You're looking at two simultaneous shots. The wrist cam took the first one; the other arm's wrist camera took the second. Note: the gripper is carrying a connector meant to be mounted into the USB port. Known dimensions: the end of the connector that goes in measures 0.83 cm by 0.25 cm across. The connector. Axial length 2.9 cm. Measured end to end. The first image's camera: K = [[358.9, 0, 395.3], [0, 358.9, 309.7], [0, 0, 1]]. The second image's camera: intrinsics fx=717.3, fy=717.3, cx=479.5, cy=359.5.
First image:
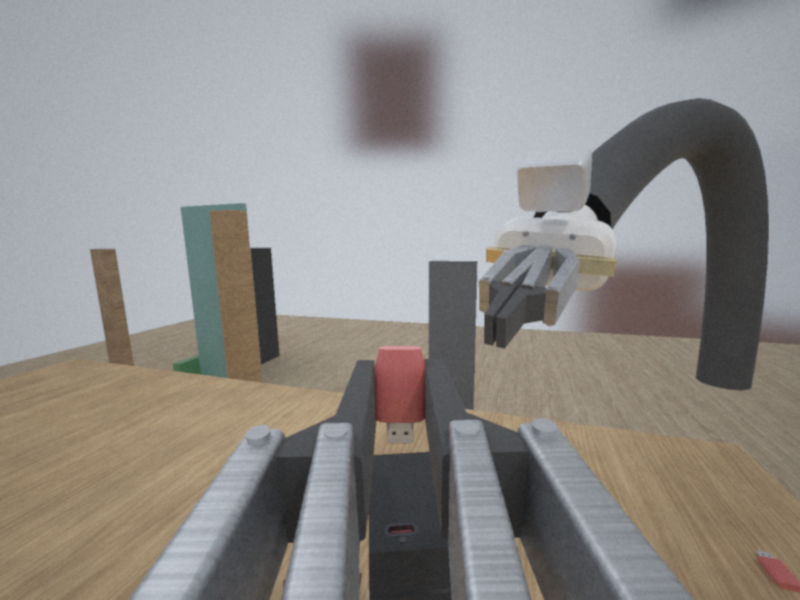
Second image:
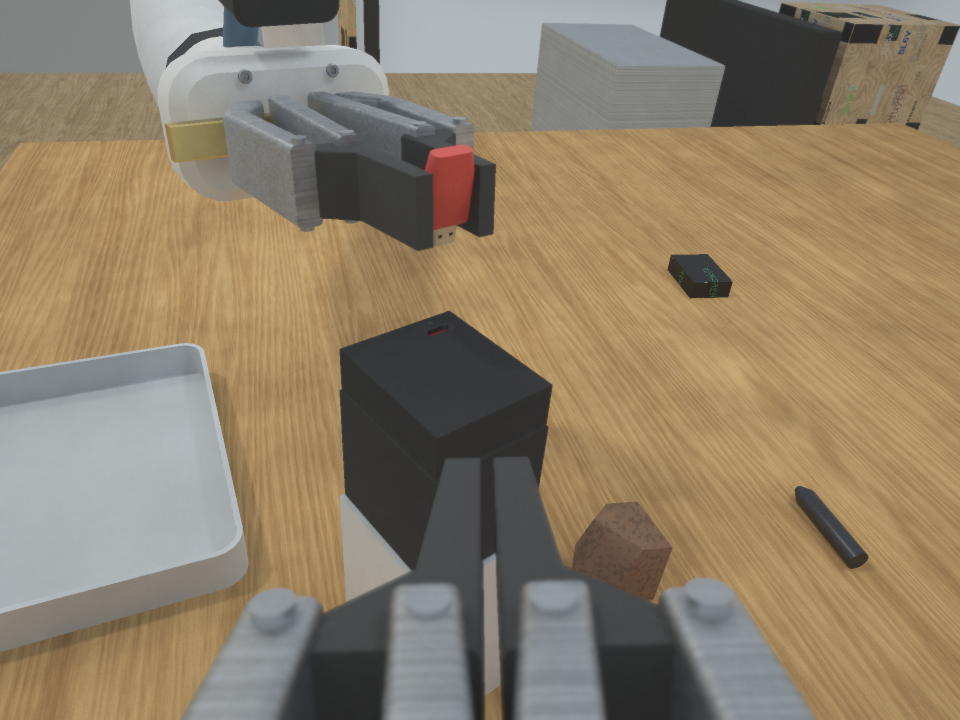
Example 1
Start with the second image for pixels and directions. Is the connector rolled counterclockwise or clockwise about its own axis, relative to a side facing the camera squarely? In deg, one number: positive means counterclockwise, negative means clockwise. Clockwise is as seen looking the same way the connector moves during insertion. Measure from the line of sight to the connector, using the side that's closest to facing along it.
+35

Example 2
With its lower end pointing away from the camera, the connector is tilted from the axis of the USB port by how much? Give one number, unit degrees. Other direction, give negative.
+6

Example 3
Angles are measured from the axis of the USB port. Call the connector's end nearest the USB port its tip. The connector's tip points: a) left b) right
a

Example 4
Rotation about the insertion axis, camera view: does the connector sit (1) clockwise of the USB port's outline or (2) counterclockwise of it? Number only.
1

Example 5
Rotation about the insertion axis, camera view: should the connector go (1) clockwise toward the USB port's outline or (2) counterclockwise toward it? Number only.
2

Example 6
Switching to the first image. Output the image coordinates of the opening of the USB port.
(401, 529)

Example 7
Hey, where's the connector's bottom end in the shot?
(400, 442)

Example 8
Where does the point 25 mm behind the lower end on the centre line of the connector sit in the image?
(400, 359)

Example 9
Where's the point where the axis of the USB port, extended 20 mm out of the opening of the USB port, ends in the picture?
(400, 472)

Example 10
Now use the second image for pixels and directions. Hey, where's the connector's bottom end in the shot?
(442, 243)

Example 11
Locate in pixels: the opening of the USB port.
(438, 330)

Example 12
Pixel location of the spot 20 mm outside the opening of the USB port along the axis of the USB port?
(440, 274)

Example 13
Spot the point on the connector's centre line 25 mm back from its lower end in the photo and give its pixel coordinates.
(450, 163)

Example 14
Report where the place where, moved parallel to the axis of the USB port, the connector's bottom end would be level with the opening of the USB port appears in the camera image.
(438, 330)

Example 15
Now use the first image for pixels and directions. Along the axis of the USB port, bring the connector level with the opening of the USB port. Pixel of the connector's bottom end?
(401, 529)

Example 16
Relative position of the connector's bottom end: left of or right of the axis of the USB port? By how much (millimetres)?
0.0 mm
